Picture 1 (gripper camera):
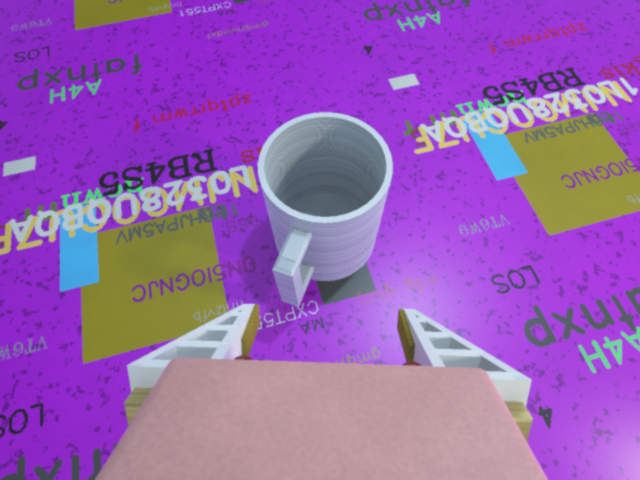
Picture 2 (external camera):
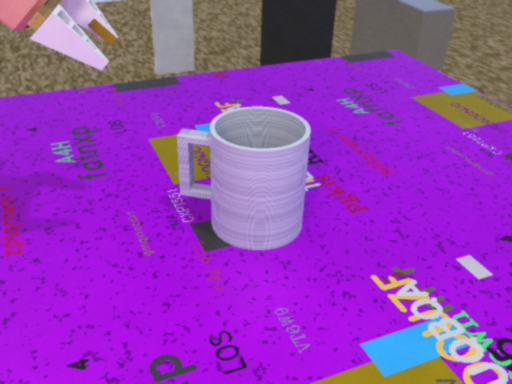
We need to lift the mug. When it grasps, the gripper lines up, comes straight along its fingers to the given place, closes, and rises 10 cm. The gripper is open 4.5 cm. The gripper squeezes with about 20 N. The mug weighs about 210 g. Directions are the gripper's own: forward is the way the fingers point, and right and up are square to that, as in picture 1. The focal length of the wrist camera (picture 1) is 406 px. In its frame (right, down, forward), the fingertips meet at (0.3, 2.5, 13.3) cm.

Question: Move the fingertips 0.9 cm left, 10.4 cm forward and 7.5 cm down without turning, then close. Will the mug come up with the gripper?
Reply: No

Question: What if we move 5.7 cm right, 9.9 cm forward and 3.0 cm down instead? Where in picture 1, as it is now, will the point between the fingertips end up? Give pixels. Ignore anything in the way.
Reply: (427, 279)

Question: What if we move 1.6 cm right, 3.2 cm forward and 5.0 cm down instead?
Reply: (361, 381)

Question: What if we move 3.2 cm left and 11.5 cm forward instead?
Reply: (277, 217)

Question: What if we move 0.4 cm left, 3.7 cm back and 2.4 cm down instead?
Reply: (309, 467)

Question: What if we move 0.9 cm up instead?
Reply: (329, 289)

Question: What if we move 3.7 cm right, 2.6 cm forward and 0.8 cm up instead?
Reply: (426, 267)

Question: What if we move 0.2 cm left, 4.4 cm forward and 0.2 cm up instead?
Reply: (324, 259)
